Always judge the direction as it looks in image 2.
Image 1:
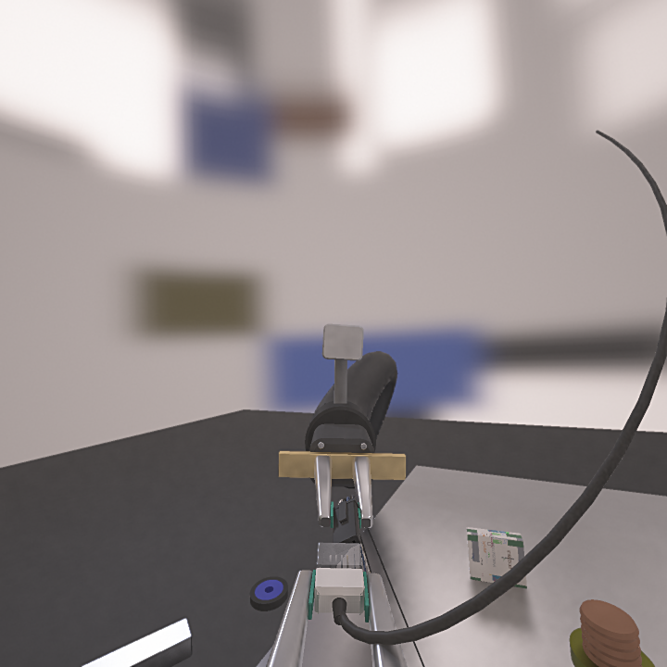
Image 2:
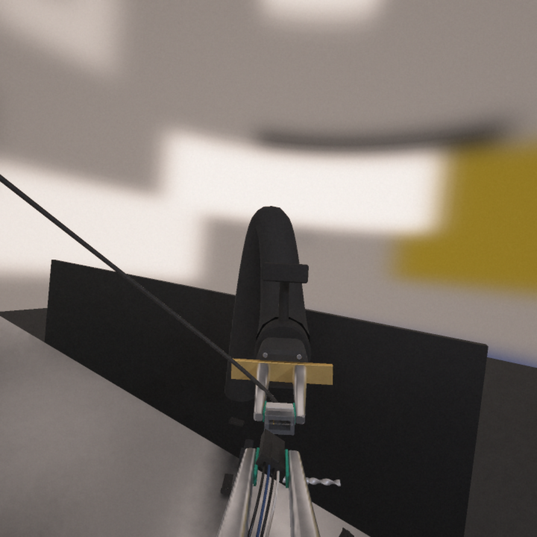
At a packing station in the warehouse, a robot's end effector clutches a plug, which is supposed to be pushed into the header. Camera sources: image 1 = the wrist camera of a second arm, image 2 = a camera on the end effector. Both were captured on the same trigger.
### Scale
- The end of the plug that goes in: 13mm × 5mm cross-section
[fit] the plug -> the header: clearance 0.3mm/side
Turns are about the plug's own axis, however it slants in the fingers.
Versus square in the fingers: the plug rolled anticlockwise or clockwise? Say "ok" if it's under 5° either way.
clockwise
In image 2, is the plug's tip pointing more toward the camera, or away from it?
away
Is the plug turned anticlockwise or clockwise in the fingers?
clockwise
